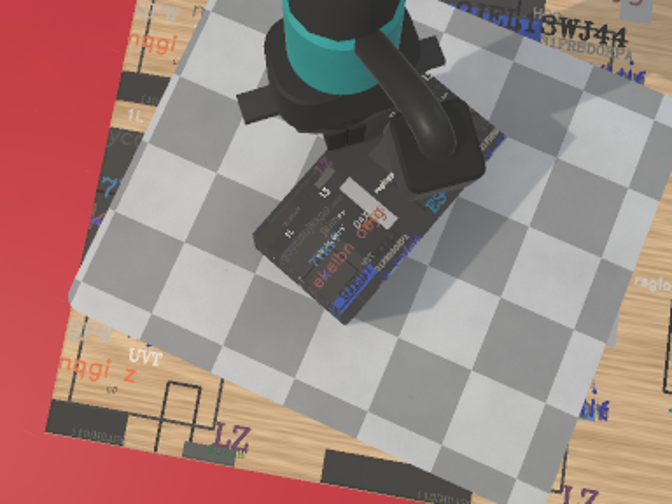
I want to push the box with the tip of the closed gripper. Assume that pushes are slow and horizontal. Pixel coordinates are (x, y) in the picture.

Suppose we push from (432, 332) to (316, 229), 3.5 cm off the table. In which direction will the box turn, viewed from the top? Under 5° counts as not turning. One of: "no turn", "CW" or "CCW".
CW
